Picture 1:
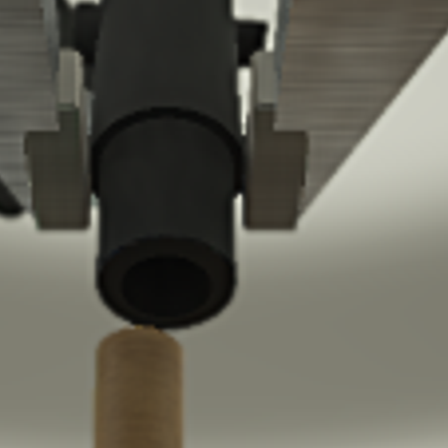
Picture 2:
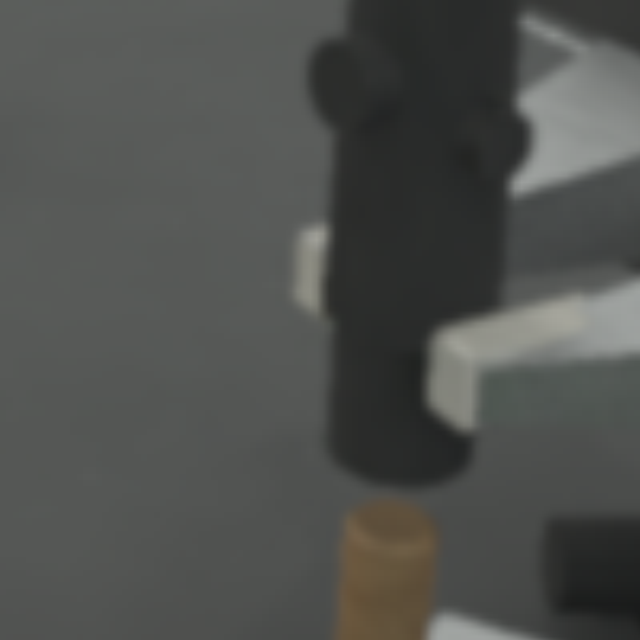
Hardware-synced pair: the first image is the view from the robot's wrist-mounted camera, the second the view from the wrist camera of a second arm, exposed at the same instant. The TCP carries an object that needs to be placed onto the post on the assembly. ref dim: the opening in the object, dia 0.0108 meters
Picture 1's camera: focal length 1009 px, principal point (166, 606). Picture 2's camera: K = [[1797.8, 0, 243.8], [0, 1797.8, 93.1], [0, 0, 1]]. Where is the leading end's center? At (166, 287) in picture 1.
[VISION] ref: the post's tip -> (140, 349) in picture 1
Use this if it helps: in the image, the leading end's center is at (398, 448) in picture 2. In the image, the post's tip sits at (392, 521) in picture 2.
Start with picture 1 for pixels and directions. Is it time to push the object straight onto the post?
No. Shift the object 3.1 mm left and 2.4 mm to the far side. Then push it straight on.
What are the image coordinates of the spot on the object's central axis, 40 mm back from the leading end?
(166, 46)
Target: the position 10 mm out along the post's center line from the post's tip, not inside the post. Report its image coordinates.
(140, 281)
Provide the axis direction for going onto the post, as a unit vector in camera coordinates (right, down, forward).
[0.00, 0.93, -0.38]
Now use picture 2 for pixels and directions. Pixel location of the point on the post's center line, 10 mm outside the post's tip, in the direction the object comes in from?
(399, 444)
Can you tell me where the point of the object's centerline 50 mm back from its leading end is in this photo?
(433, 27)
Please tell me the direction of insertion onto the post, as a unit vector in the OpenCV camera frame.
[-0.05, 0.93, 0.35]
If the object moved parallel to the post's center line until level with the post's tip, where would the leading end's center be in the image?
(393, 502)
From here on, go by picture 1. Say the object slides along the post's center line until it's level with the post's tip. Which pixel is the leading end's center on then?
(166, 337)
